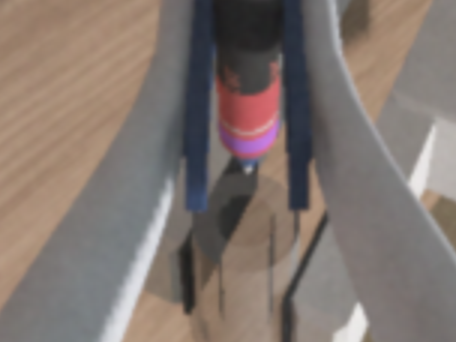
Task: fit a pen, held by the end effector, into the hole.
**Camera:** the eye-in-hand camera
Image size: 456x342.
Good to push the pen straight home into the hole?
Not yet. Tilt the pen's tail end 7 degrees away from the viewer, pivoting on its leading end. Then guide it straight in.
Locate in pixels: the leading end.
(247,169)
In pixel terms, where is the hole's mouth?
(245,220)
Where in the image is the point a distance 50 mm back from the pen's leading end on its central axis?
(247,3)
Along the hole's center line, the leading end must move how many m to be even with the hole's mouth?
0.0160 m
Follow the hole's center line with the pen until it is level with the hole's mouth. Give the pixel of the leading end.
(247,221)
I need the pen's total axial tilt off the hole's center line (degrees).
7 degrees
